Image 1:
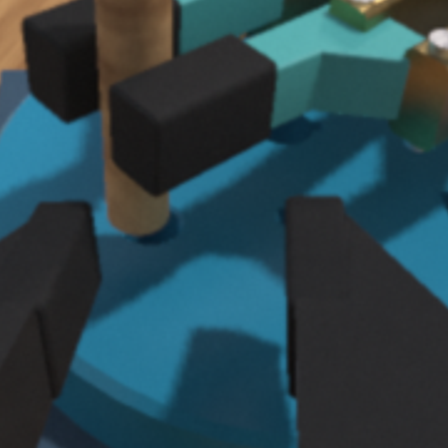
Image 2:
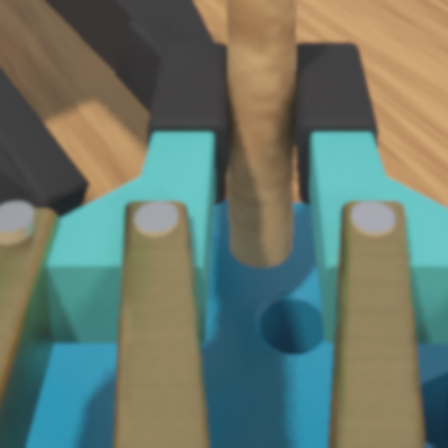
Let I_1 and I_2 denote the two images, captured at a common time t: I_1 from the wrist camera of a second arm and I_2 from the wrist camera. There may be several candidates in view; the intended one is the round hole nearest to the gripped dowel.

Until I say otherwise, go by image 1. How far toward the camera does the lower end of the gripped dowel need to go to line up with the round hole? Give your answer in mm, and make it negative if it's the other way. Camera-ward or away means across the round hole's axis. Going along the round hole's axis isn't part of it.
-7.4

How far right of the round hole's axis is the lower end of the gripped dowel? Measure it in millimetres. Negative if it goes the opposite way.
-2.0

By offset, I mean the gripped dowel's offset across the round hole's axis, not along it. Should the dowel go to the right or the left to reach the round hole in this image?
The right

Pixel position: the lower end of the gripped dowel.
(138, 213)

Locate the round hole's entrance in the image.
(150, 221)

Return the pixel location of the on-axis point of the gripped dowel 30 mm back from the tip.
(134, 42)

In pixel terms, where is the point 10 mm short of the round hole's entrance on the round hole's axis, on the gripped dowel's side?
(150, 176)

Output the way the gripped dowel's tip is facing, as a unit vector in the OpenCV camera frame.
[-0.06, 0.69, 0.72]

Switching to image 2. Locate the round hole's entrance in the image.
(292, 322)

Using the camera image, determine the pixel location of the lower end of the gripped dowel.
(261, 243)

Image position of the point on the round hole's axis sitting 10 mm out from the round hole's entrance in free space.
(293, 267)

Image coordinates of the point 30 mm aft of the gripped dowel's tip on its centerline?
(261, 69)

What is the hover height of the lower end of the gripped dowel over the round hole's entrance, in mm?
8.7 mm

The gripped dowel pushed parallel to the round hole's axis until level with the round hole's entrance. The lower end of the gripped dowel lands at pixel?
(260, 289)

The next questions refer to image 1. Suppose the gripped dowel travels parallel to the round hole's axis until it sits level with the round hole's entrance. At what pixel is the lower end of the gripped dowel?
(138, 253)
